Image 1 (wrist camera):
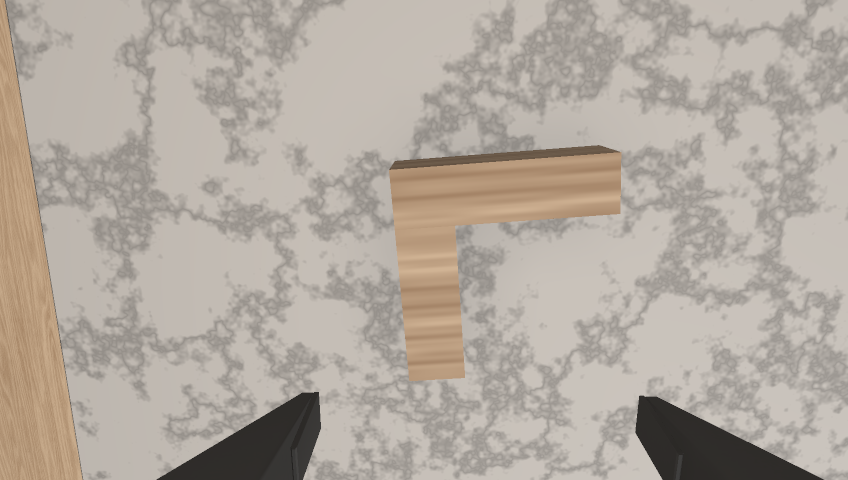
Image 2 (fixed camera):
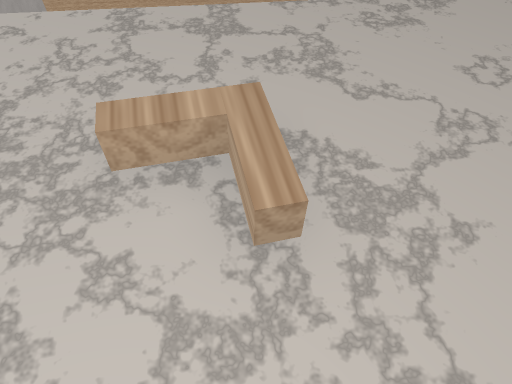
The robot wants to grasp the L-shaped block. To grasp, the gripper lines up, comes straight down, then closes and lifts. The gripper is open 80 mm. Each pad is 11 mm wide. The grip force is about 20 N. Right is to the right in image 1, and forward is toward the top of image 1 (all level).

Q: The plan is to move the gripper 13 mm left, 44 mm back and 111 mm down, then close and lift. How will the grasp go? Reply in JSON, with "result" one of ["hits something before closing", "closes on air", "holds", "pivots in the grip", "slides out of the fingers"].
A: {"result": "holds"}

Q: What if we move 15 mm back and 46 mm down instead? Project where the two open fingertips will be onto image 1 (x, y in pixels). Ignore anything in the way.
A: [350, 374] and [585, 376]
